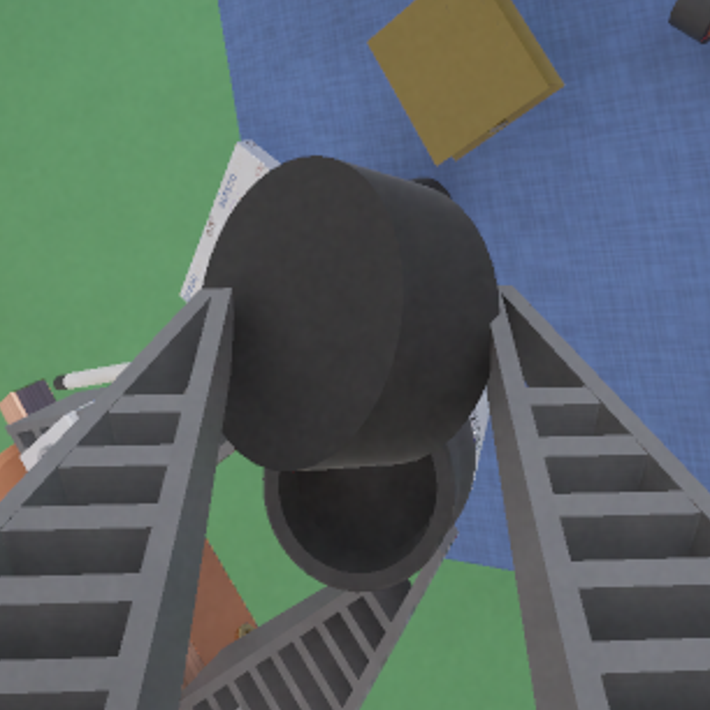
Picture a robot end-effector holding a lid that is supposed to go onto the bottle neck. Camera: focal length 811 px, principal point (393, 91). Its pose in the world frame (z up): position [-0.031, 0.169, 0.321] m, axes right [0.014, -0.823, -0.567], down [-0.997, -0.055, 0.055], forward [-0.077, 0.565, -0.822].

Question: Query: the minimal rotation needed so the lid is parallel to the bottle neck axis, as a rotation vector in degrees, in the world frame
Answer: [32, 0, -11]
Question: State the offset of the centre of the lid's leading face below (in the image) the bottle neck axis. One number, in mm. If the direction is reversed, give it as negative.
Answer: -21.3
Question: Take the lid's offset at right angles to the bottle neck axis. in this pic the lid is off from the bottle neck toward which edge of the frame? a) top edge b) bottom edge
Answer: a
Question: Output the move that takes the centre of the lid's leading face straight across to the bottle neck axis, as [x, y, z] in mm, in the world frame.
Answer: [-20.7, 2.3, 8.3]
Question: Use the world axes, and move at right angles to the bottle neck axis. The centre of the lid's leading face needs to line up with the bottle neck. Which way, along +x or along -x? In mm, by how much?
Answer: 20.7 mm -x
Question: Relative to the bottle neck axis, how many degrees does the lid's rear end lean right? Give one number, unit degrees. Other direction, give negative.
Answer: -33
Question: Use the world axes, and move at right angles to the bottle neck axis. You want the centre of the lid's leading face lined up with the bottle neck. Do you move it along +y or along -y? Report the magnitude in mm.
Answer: 2.3 mm +y
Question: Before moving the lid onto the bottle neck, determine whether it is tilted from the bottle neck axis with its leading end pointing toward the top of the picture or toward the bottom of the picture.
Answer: Down
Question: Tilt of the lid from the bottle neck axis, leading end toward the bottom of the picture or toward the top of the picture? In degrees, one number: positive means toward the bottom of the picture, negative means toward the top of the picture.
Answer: 6
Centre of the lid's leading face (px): (389, 316)
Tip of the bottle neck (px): (356, 483)
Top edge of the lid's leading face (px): (398, 184)
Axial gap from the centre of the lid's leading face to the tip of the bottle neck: 17.5 mm
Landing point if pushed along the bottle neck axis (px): (410, 311)
